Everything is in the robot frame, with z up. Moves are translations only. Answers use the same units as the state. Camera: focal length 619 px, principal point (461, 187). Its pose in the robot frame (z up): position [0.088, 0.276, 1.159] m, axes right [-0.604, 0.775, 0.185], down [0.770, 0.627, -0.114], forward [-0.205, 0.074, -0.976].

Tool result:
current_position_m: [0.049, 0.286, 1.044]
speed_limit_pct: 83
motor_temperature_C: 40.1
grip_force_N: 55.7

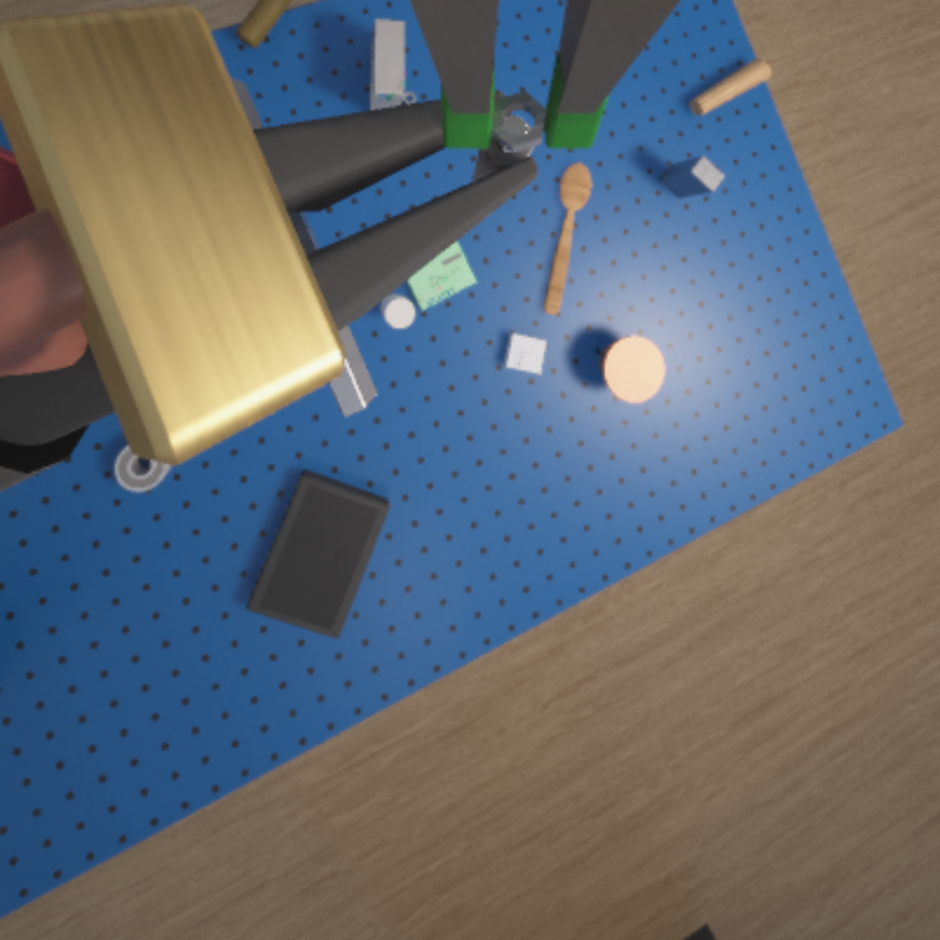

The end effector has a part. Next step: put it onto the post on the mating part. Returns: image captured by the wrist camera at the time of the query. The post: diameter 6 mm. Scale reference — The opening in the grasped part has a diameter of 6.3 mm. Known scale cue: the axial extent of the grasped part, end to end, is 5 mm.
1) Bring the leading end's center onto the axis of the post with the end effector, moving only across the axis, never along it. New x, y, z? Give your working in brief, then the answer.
Now at [0.049, 0.286, 1.044]
Move by [-0.001, -0.001, 0.000]
x: 0.049 - 0.001 = 0.048
y: 0.286 - 0.001 = 0.285
z: 1.044 + 0.000 = 1.044
Answer: [0.048, 0.285, 1.044]

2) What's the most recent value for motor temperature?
40.1 C
